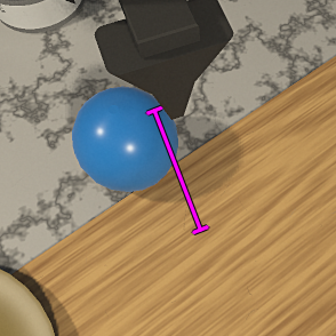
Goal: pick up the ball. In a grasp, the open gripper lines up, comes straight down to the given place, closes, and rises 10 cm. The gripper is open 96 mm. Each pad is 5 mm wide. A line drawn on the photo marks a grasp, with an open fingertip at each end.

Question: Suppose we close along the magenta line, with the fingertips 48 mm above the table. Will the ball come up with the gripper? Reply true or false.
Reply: false
